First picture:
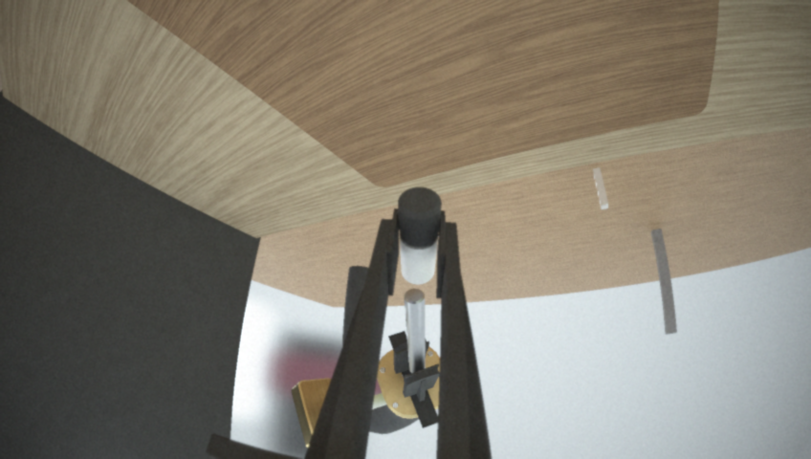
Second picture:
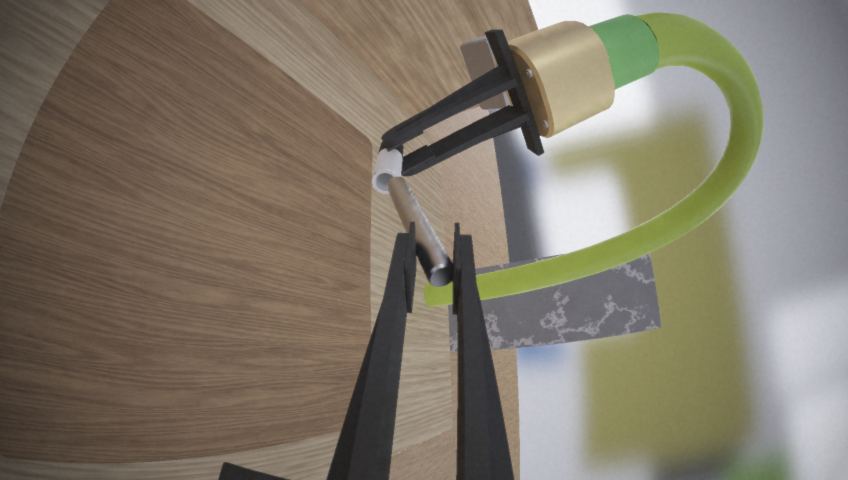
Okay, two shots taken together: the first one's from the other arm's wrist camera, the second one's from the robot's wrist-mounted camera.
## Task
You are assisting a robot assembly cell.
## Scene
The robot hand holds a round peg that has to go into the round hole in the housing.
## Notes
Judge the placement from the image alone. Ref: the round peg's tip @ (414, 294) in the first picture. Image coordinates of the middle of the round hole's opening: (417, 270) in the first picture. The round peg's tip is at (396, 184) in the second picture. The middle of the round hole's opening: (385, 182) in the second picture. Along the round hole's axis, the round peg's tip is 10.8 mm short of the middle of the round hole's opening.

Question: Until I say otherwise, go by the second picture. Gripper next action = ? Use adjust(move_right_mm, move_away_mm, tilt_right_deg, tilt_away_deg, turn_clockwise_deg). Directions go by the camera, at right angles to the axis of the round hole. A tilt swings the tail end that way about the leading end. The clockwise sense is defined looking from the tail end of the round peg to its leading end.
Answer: adjust(-5.7, 5.5, -15, 7, 0)
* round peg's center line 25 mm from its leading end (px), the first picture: (415, 325)
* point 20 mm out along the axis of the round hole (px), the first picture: (417, 289)
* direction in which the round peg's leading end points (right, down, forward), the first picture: [-0.05, -0.80, -0.60]
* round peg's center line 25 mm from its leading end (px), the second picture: (407, 207)
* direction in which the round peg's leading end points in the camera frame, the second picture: [-0.28, -0.55, 0.79]
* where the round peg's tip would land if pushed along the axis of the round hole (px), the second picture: (397, 174)
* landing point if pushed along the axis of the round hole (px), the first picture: (414, 284)
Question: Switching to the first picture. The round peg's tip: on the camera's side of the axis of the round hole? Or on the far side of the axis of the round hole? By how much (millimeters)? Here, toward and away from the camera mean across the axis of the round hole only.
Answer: 7.8 mm to the camera's side
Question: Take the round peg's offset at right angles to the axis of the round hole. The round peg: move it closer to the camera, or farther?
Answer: Farther
